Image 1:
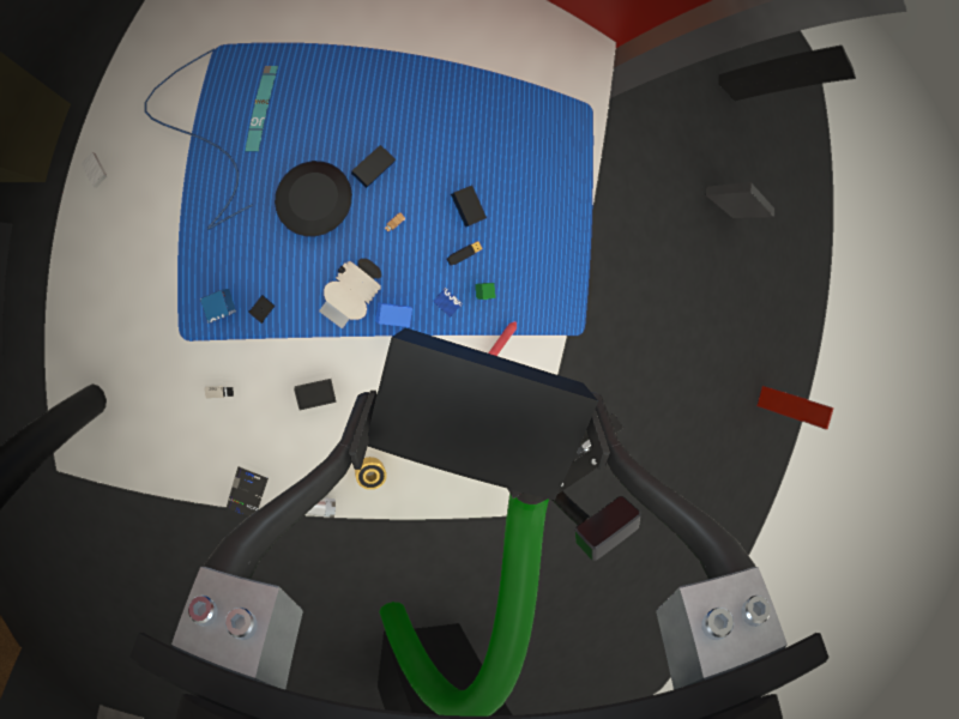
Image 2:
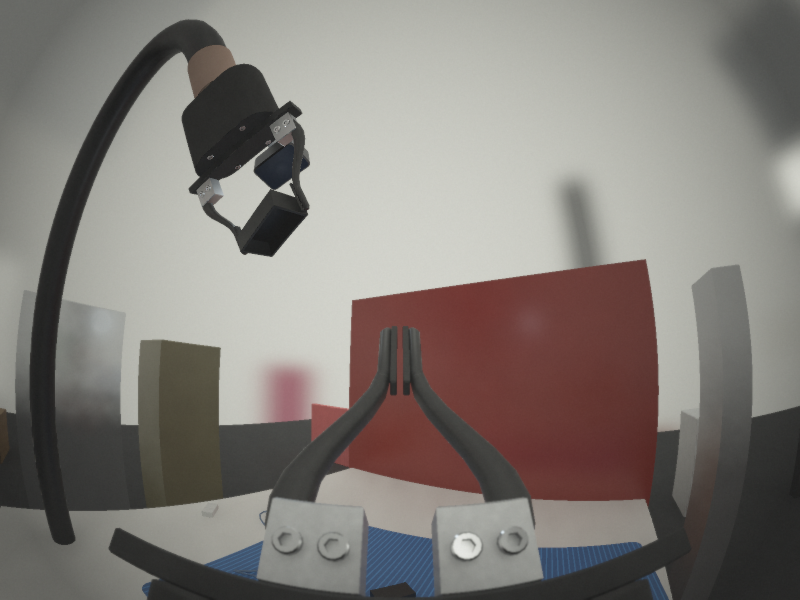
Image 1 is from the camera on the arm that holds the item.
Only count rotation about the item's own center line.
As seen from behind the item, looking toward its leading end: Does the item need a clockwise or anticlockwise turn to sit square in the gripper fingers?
anticlockwise
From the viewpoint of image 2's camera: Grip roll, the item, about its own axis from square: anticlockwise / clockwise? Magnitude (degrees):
17° anticlockwise
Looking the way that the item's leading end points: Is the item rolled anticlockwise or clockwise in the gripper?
clockwise
